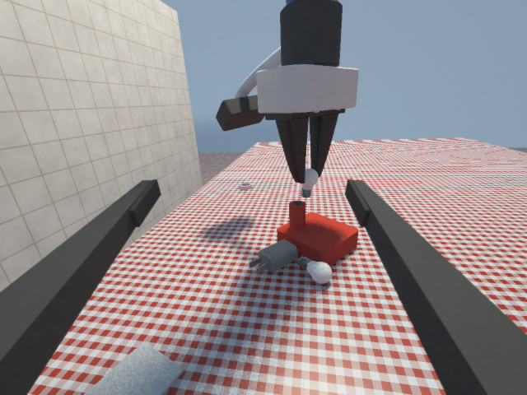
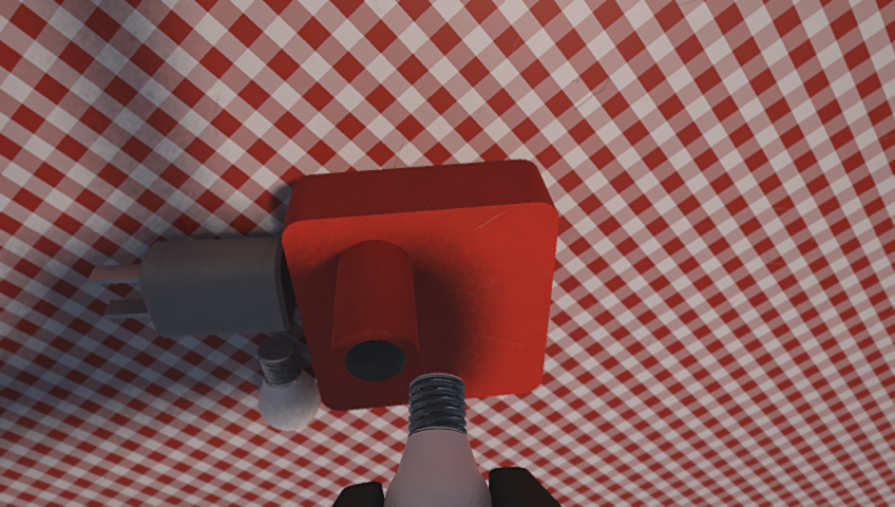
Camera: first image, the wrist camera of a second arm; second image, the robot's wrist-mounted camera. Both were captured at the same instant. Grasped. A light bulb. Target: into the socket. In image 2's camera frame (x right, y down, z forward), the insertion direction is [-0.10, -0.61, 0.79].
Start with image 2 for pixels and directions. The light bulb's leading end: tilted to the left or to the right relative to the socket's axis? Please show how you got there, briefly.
Leading end at (437, 383)
20 mm back along its center line: (438, 482)
If it were straight, that would be at (446, 468)
The difference has a component of 7.7 px to the left
At about 5.35 px/mm, that's 7.7 / 5.35 = 1.4 mm
Its rear end leans asin(1.4 / 20) = 4° that way, so its leading end points to the right
=> Right

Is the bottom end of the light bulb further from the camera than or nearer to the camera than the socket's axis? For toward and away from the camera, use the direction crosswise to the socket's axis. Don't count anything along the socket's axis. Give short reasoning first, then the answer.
Image 2: leading end at (437, 383), socket at (375, 361)
Image 1: leading end at (305, 195), socket at (297, 203)
Let g be the gap along the axis, d the offset away from image 2's camera, and s the offset to the right in image 2
s ≈ 12.9 mm
In image 2 it looks 4.9 mm out along the axis: 0.74 g + 0.67 d - 0.04 s = 4.9
In image 1 it looks 9.5 mm out along the axis: 0.92 g - 0.27 d + 0.28 s = 9.5
Solving: g = 6.6 mm, d = 0.8 mm
=> Further

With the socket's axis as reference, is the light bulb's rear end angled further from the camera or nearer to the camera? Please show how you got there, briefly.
If it were straight, the light bulb would be seen about 50° from end-on
It's seen about 66° from end-on
Its rear end leans 66 - 50 = 16° further from the camera, so its leading end points nearer to the camera
=> Further

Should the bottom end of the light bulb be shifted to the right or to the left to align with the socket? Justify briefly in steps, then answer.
Leading end at (437, 383), socket at (375, 361)
Gap along the axis ≈ 6.7 mm
Pushed straight in, it lands at (434, 359)
Its miss has a component of 59.3 px to the right
Scale that way ≈ 4.61 px/mm
Offset = 59.3 / 4.61 = 12.9 mm
=> Left

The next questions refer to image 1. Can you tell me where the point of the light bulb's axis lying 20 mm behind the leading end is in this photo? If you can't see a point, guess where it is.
(308, 181)

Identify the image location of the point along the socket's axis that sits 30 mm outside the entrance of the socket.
(297, 178)

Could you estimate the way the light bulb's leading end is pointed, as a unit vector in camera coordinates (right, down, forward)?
[-0.07, 0.80, 0.59]

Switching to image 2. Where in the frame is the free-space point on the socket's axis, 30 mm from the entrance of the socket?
(375, 488)

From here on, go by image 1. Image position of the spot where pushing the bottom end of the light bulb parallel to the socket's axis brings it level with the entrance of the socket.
(305, 200)
